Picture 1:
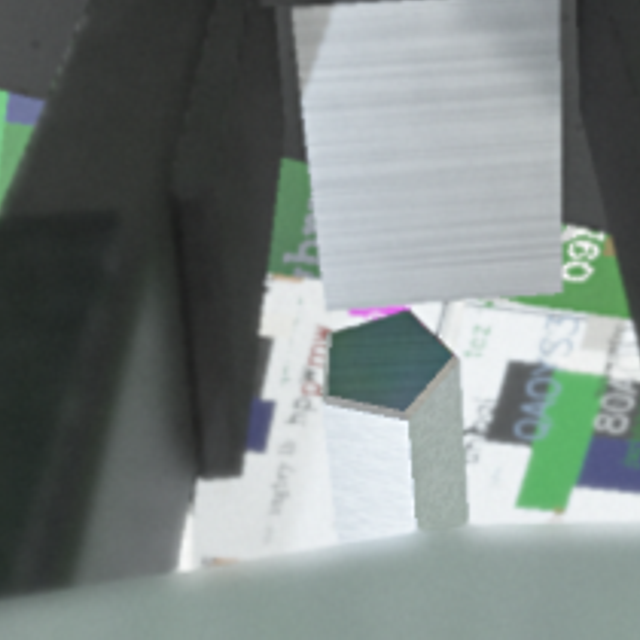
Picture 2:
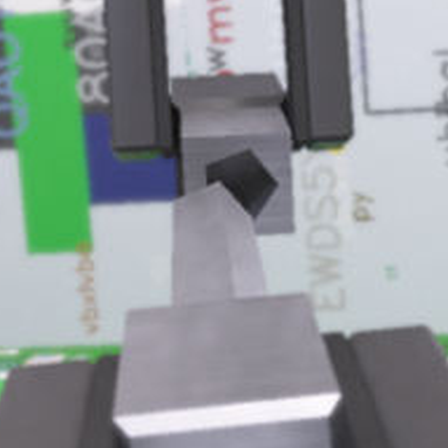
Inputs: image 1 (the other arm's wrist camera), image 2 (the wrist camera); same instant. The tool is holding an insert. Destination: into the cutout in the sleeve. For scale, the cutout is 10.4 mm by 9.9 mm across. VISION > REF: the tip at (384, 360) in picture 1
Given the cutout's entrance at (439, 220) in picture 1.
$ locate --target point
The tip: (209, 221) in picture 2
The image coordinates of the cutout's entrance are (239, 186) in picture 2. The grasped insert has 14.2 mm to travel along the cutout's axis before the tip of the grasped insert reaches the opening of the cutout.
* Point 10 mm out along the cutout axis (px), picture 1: (445, 326)
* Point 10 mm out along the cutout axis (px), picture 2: (242, 202)
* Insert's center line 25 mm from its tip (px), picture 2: (214, 273)
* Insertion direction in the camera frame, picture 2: [-0.10, -0.23, 0.97]
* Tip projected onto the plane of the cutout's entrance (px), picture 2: (207, 197)
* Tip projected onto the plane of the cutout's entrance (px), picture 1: (371, 212)
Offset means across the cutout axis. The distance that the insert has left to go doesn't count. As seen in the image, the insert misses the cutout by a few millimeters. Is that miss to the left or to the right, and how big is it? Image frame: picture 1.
To the left, 4 mm
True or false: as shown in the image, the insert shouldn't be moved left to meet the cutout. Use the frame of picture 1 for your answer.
True
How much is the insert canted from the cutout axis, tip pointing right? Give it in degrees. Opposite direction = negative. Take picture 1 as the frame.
0
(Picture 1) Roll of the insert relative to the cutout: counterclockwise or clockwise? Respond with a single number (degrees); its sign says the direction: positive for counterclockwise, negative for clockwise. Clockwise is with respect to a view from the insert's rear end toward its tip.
2
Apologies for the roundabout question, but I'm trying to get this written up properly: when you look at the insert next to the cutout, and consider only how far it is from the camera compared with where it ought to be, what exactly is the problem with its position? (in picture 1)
It's too far from the camera
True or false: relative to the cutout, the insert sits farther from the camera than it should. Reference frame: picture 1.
True
